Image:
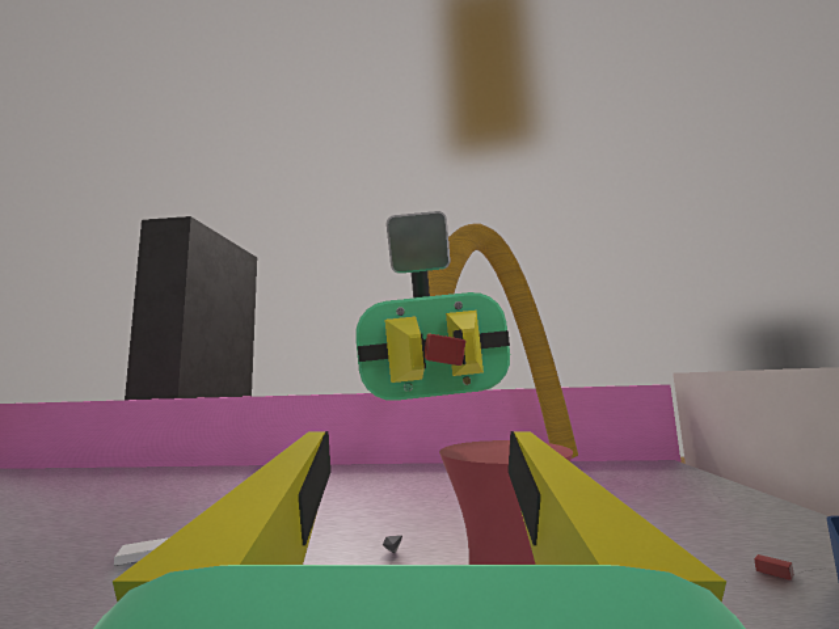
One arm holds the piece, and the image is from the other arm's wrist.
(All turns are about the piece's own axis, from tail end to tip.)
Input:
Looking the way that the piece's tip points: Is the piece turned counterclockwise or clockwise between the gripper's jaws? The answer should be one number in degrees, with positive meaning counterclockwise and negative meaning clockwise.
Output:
16
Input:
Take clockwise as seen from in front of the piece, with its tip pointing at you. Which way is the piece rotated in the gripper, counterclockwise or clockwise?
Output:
Clockwise
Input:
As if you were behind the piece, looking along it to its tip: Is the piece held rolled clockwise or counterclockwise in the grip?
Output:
Counterclockwise
